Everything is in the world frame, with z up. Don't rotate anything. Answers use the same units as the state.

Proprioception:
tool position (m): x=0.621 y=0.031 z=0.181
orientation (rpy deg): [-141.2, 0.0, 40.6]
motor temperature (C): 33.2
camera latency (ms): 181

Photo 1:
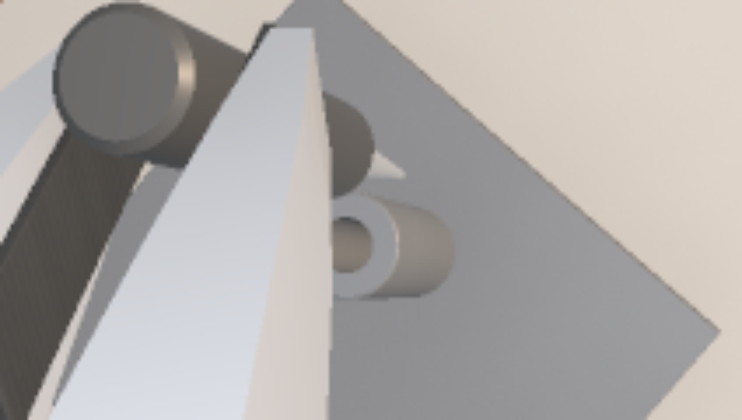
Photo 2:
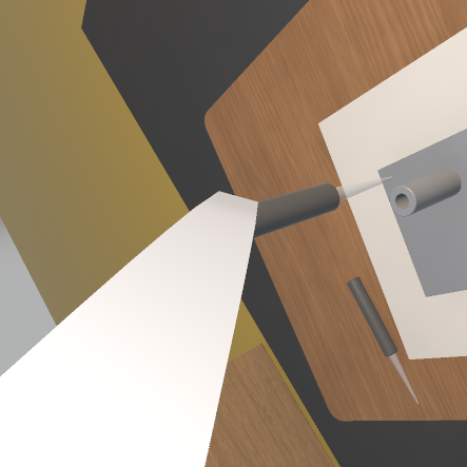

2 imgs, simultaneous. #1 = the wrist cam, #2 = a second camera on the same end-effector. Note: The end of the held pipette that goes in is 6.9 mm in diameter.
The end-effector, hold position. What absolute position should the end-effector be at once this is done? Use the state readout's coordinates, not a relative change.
x=0.621 y=0.031 z=0.181
